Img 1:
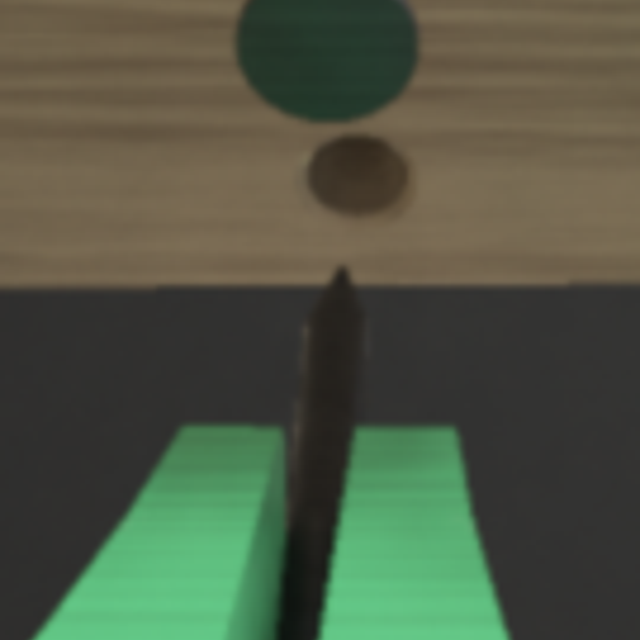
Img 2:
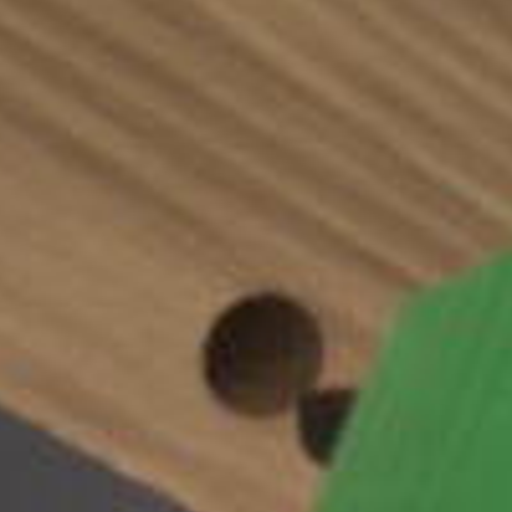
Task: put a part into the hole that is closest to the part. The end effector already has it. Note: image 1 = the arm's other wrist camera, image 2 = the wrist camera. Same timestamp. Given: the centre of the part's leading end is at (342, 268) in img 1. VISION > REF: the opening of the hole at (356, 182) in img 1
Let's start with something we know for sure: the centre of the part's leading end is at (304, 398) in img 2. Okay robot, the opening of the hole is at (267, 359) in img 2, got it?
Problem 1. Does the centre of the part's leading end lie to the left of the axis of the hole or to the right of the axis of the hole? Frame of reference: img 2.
Left
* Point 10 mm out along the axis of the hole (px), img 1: (353, 268)
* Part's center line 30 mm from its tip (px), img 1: (318, 576)
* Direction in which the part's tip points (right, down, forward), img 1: [-0.01, -0.56, 0.83]
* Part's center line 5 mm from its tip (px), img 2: (330, 420)
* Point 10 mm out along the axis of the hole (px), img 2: (315, 404)
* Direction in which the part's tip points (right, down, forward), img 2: [-0.29, -0.36, 0.89]
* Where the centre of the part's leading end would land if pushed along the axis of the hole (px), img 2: (256, 354)
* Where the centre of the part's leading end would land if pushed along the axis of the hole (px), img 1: (346, 182)
